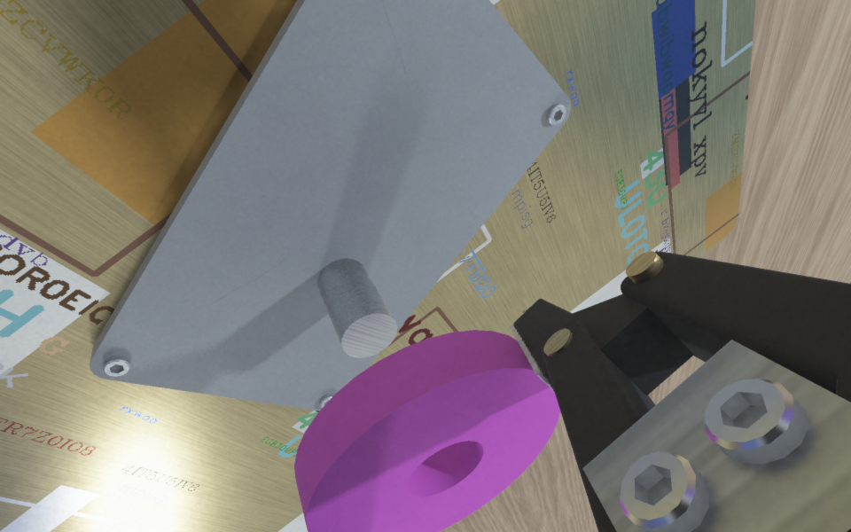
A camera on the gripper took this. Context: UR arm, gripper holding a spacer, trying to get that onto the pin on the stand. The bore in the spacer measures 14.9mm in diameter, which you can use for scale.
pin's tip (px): (370, 336)
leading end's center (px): (424, 427)
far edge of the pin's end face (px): (378, 353)
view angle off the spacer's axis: 61°
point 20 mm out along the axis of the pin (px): (401, 400)
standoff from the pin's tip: 29.5 mm
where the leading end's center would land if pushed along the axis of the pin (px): (372, 325)

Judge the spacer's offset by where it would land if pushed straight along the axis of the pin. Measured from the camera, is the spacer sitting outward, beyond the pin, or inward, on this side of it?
Inward

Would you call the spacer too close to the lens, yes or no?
Yes

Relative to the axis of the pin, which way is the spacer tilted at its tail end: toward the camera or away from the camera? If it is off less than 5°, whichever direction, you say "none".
none
